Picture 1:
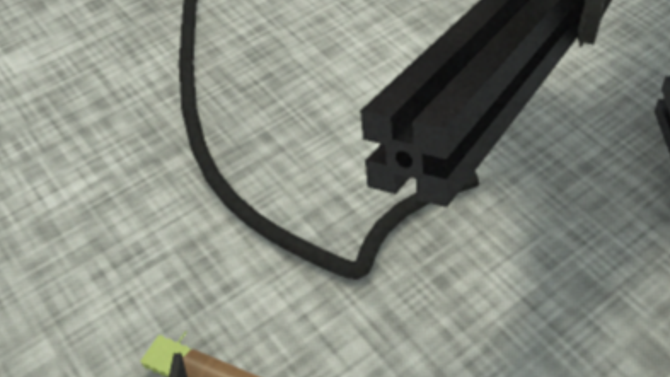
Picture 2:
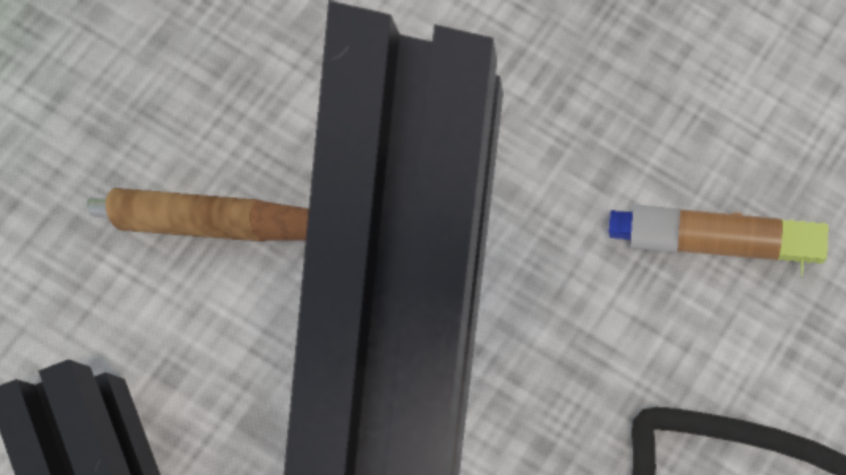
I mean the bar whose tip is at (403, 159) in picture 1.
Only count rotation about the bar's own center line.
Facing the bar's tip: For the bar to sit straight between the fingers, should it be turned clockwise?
Yes

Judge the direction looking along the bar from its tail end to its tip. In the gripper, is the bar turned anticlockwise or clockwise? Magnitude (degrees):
7° clockwise

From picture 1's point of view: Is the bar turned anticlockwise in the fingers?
Yes

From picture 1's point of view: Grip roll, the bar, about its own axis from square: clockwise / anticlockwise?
Anticlockwise

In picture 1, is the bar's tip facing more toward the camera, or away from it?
Toward
